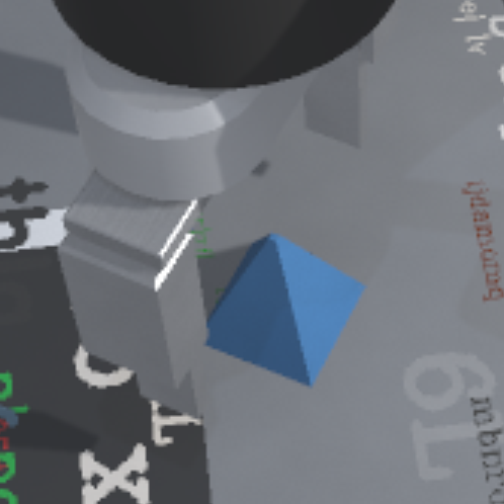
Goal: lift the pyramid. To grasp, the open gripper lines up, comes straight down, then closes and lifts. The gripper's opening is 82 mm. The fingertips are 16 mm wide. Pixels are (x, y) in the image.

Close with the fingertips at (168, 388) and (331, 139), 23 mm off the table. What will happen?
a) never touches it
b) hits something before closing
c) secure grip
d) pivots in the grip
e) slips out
c
